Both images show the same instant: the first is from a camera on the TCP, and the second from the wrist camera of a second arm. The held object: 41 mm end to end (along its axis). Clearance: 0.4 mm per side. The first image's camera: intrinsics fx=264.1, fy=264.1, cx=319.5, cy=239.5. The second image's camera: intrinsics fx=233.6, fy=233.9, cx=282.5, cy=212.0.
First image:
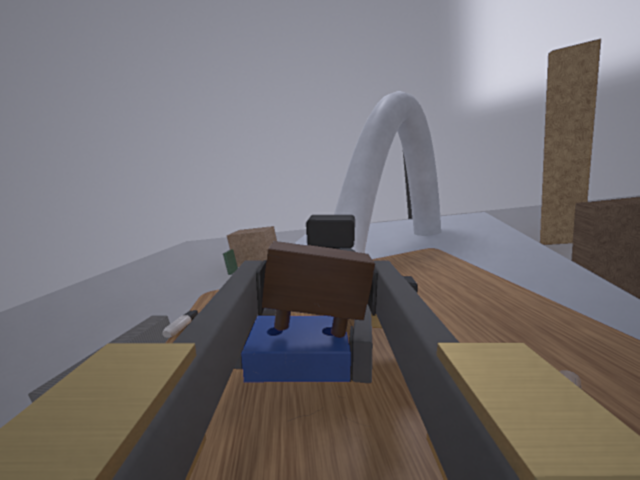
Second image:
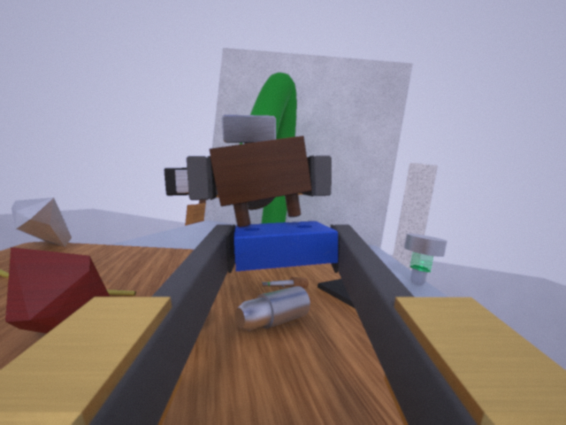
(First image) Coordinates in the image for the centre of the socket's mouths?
(302, 331)
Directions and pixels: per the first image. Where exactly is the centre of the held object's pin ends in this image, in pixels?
(309, 330)
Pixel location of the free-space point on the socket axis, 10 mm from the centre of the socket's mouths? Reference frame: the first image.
(302, 313)
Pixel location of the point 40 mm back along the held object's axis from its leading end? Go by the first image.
(321, 254)
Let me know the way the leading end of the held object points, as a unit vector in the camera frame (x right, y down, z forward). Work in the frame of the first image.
[-0.14, 0.96, 0.22]
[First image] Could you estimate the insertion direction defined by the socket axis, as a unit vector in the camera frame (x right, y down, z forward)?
[0.00, 0.97, 0.23]
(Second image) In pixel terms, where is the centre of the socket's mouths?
(278, 227)
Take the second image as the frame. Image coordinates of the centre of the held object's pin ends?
(269, 220)
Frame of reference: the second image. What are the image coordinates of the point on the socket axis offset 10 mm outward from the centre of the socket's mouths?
(278, 209)
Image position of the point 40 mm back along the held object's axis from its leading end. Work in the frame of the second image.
(257, 146)
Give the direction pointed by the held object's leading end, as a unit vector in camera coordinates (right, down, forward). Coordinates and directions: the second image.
[0.16, 0.98, 0.15]
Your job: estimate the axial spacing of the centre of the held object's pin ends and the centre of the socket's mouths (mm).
3.3 mm
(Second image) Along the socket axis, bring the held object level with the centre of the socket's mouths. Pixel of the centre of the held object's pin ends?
(270, 226)
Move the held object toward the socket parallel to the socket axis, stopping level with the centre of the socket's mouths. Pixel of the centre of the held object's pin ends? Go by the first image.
(309, 336)
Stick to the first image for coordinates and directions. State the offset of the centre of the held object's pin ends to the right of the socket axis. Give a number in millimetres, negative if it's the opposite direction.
3.8
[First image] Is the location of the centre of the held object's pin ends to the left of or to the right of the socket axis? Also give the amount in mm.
Right, 3.8 mm
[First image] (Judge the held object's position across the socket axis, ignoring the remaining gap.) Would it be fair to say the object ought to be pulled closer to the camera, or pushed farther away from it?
pushed
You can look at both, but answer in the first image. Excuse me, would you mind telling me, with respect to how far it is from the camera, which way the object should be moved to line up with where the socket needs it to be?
Farther from the camera
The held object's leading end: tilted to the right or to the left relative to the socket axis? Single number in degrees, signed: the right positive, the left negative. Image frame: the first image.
-8
